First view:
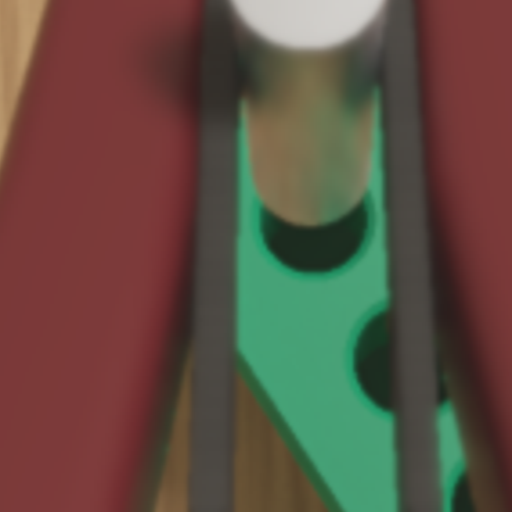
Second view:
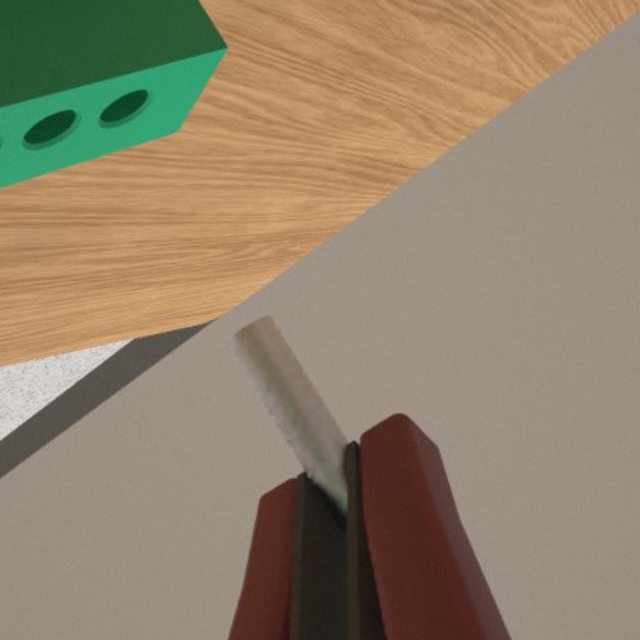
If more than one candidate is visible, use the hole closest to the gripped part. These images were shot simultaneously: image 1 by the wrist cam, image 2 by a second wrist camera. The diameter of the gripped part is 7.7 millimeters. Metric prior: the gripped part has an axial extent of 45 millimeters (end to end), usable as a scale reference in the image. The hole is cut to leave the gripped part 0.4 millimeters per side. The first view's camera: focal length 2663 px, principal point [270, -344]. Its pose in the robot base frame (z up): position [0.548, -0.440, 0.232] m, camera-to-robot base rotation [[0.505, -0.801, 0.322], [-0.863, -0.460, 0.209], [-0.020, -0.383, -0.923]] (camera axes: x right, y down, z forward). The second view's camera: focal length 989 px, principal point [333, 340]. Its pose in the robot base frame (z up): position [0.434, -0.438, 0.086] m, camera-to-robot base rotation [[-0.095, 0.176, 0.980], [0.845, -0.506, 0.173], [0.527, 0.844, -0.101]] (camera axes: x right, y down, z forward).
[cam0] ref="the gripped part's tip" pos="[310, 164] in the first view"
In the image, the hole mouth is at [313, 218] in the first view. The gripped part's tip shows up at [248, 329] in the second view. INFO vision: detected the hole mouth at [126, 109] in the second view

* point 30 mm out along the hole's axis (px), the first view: [311, 136]
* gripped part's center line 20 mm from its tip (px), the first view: [309, 91]
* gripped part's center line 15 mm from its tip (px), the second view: [301, 415]
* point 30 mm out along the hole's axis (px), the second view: [225, 270]
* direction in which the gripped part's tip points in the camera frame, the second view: [-0.53, -0.85, 0.10]
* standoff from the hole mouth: 40.2 mm
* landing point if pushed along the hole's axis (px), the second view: [111, 106]
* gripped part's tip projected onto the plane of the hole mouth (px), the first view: [313, 270]

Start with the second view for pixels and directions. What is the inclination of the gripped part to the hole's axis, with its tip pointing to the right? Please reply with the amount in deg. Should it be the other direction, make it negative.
0

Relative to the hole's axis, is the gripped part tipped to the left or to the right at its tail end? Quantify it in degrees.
0°

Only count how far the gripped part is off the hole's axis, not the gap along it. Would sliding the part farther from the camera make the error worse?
No

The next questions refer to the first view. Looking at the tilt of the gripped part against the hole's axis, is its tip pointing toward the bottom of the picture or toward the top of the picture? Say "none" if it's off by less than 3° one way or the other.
none
